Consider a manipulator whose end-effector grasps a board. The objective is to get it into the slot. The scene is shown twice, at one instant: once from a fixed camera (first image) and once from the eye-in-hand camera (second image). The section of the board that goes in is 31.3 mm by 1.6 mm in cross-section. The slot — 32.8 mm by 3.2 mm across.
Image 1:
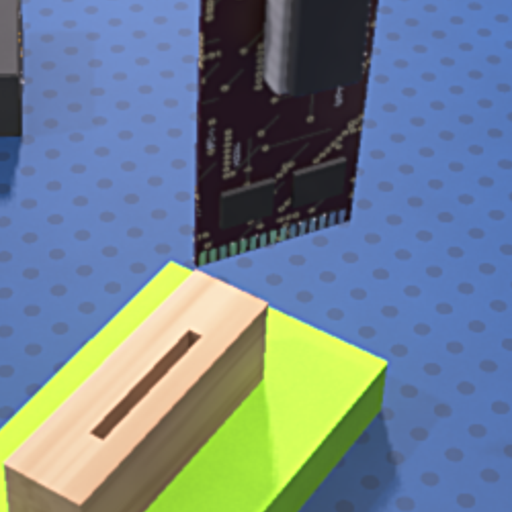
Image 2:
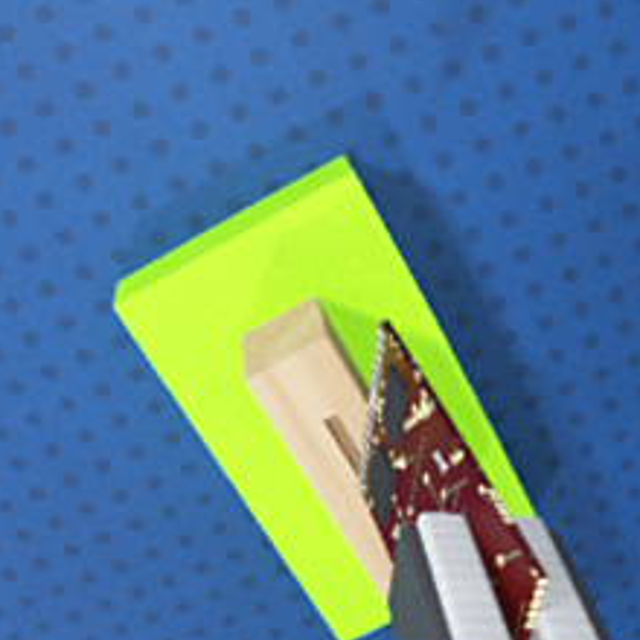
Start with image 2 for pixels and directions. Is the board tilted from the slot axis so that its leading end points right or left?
Left
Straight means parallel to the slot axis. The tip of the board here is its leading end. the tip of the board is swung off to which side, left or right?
left
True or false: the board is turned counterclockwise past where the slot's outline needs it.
False
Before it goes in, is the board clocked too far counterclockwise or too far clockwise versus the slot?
clockwise
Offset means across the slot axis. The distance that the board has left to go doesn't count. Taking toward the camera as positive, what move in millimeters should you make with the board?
-27.6 mm
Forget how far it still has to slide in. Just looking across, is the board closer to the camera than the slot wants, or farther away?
closer
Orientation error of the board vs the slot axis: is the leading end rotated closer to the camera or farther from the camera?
Closer
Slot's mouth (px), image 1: [147, 383]
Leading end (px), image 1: [272, 241]
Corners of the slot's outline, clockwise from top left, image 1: [189, 329], [202, 335], [103, 440], [89, 433]
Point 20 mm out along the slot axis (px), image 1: [146, 307]
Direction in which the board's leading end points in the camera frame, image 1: [0.00, 0.63, 0.78]
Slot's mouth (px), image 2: [368, 481]
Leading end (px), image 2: [372, 403]
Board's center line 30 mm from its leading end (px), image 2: [423, 503]
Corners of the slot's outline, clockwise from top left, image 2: [322, 420], [337, 413], [411, 537], [397, 544]
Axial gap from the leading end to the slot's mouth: 22.2 mm
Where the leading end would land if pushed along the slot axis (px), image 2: [355, 351]
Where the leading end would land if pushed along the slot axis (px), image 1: [267, 325]
